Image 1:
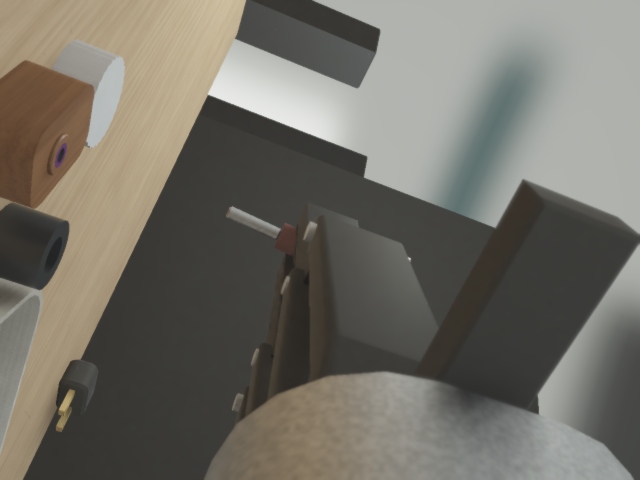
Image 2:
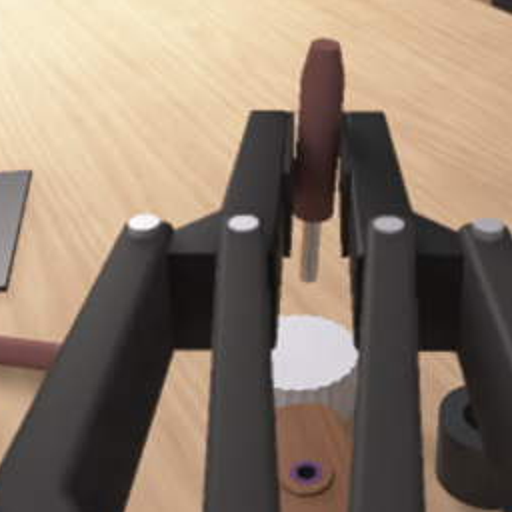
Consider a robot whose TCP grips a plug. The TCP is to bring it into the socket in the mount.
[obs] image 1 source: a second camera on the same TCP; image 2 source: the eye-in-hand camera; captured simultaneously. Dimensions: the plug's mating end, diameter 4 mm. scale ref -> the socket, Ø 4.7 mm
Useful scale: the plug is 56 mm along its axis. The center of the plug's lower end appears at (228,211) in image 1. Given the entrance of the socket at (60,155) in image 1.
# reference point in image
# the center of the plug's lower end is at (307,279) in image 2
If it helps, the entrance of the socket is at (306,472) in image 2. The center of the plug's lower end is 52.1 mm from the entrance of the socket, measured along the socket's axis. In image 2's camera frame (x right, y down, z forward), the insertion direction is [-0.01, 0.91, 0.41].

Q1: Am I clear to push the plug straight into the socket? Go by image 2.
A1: Not yet. Tilt the plug's back end 3° left and 5° to the far side, pivoting on its tip. Move the plug 3.3 mm to the near side. Then slide it straight in.
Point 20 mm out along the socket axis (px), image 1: (126,178)
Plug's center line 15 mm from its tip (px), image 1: (270,231)
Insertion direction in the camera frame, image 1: [-0.93, -0.34, -0.15]
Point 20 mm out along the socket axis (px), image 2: (306,405)
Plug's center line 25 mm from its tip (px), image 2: (315,183)
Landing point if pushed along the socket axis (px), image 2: (307,462)
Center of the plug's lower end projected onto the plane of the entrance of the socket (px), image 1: (65,152)

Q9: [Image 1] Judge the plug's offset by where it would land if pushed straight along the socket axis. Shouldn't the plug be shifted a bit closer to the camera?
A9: Yes

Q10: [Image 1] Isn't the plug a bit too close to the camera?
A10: No

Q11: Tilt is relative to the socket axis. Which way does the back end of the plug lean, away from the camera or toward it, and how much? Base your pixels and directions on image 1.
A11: Toward the camera, 3 degrees.
